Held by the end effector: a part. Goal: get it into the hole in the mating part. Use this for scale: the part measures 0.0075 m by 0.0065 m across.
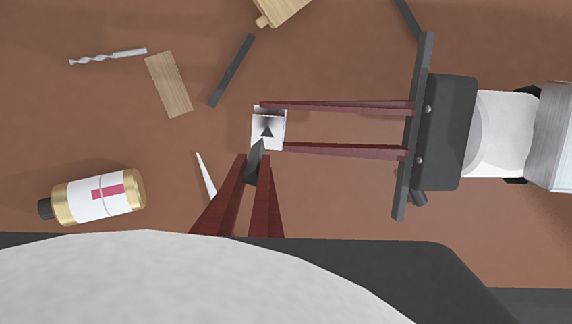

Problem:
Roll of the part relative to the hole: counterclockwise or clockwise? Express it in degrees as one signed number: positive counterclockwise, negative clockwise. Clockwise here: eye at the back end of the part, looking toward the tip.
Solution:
-15

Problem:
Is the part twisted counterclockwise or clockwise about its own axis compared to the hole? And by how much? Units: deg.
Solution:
Clockwise, 15 degrees

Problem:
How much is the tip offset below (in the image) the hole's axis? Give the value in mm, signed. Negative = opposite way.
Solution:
+1.1

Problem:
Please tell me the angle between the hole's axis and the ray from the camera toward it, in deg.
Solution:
11 degrees

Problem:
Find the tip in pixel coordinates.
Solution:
(259, 144)

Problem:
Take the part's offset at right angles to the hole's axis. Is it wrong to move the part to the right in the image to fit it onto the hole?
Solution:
No

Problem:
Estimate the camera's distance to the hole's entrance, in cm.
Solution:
23.9 cm

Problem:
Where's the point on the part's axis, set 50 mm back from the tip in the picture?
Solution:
(254, 168)

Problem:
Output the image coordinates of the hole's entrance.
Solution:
(267, 132)

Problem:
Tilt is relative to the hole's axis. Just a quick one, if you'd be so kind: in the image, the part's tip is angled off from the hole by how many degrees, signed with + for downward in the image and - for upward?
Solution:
+2°

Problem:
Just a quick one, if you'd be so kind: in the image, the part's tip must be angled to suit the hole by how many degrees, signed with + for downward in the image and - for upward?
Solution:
-2°

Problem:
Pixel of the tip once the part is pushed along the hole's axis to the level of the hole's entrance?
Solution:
(262, 134)

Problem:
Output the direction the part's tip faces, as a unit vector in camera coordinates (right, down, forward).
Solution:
[-0.02, -0.23, 0.97]

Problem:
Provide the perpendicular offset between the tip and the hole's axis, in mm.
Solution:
2.8 mm
